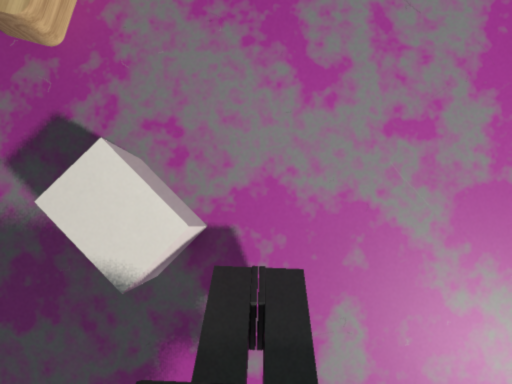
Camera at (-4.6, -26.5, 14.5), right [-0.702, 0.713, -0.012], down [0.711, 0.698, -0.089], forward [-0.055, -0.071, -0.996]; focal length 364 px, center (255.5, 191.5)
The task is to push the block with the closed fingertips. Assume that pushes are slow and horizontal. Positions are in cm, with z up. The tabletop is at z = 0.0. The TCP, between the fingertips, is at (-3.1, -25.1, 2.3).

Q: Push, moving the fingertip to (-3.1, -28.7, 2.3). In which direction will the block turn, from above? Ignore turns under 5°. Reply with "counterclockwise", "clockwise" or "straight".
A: counterclockwise

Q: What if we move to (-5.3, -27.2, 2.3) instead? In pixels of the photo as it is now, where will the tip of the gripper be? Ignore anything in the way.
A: (261, 194)

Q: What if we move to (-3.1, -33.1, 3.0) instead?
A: (82, 115)
